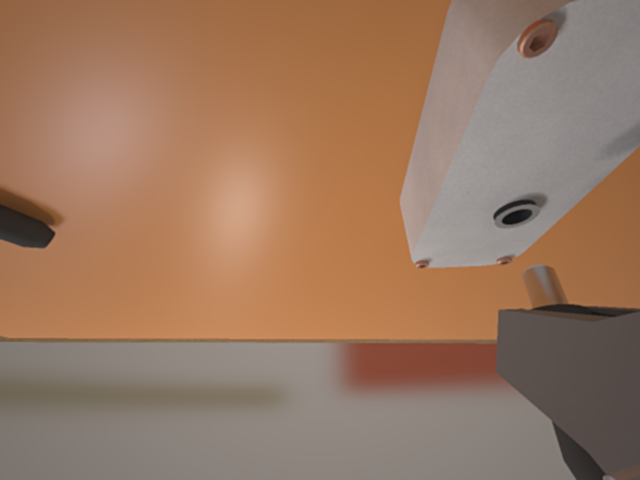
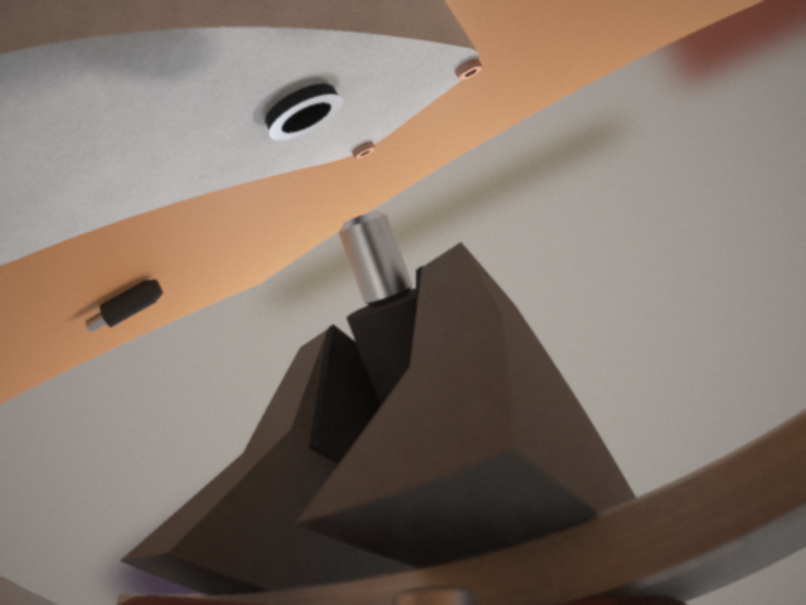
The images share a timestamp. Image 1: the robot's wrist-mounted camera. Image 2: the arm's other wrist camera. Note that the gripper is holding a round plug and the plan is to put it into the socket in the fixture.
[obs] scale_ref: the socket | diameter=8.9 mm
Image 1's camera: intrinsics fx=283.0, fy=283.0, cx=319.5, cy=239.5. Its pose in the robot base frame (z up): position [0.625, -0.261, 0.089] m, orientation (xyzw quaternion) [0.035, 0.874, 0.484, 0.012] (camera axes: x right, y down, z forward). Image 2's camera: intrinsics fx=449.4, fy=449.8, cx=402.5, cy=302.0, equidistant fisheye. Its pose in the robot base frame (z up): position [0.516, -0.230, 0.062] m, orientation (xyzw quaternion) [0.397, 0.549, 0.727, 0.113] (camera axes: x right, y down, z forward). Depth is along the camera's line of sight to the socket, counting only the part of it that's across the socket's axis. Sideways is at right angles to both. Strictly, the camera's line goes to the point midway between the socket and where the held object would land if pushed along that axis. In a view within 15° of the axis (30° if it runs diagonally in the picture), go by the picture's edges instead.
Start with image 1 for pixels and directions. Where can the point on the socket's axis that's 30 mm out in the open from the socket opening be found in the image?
(558, 305)
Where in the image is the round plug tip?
(536, 269)
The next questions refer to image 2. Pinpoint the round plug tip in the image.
(360, 217)
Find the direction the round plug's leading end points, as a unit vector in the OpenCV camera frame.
[-0.34, -0.93, -0.12]
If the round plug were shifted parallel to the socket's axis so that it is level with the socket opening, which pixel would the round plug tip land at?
(310, 118)
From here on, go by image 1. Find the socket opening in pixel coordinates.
(516, 217)
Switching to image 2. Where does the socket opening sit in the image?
(306, 117)
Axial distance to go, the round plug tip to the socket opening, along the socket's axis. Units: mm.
18.4 mm
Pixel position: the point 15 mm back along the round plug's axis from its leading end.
(393, 306)
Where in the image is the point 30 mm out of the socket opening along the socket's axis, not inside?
(391, 284)
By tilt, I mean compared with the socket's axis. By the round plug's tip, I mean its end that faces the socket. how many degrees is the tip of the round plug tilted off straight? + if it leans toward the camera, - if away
+2°
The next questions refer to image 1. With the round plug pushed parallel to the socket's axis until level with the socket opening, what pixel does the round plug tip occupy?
(513, 219)
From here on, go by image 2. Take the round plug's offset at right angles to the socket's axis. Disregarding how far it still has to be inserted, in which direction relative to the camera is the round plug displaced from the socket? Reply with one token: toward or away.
away
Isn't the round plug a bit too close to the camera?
No
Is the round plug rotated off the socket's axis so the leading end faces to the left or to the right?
Right
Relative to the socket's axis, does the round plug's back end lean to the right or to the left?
Left
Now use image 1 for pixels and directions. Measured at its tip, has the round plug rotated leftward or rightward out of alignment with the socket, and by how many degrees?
Rightward, 3°
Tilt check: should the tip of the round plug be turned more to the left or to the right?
left
